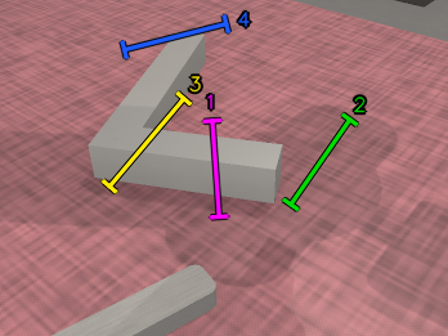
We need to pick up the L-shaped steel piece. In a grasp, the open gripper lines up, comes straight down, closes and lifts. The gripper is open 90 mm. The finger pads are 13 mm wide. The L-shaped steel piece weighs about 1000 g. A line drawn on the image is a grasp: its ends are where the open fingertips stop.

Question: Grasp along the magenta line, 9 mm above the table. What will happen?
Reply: It swings in the fingers, since they grip too far from its center of mass.
